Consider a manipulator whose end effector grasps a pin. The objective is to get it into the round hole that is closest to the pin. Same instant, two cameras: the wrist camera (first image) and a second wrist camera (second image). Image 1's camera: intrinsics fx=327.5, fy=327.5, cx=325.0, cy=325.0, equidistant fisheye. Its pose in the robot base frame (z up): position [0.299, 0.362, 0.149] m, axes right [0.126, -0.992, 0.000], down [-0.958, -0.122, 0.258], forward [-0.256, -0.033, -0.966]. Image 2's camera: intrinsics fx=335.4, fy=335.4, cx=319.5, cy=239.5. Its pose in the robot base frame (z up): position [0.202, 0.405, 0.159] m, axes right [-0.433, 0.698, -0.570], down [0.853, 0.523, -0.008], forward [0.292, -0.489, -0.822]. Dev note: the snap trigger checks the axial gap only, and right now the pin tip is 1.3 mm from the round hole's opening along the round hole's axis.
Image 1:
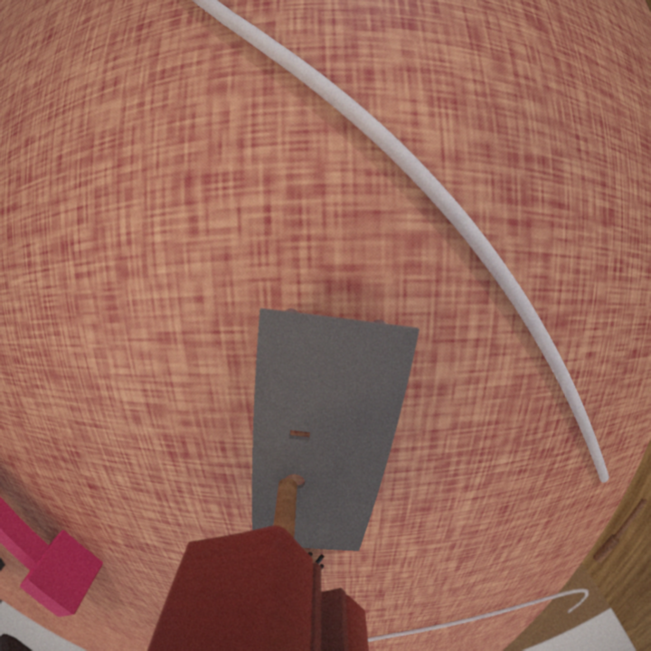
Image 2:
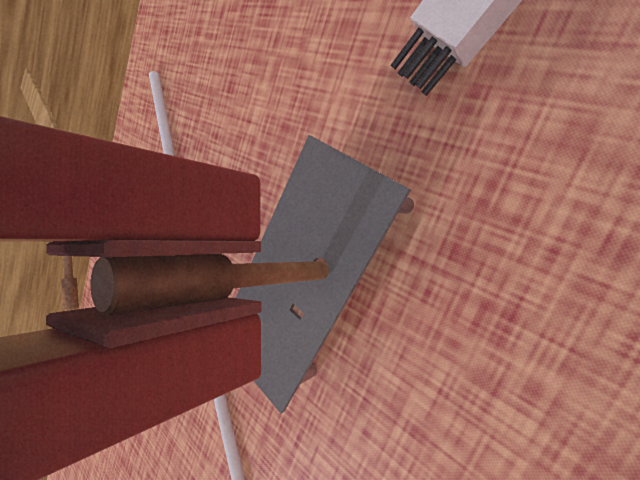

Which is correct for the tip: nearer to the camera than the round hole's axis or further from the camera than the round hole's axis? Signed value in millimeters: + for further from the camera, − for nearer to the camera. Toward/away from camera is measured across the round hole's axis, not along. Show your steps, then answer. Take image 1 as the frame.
Image 1: tip at (287, 484), round hole at (294, 481)
Image 2: tip at (321, 270), round hole at (319, 267)
Let g be the gap along the axis, d the offset away from image 1's camera, and s the offset to the right in image 1
s ≈ -1.7 mm
In image 1 it looks 1.0 mm out along the axis: 0.68 g + 0.74 d + 0.01 s = 1.0
In image 2 it looks -0.5 mm out along the axis: 0.57 g - 0.53 d + 0.63 s = -0.5
Solving: g = 1.2 mm, d = 0.2 mm
Answer: 0.2
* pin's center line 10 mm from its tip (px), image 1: (285, 511)
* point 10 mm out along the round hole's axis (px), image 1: (291, 507)
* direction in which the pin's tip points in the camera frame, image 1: [-0.03, -0.27, 0.96]
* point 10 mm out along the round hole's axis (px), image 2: (297, 269)
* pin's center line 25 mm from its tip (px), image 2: (254, 274)
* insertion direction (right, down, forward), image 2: [0.57, 0.01, 0.82]
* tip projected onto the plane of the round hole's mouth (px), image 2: (324, 270)
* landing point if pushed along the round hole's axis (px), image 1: (288, 481)
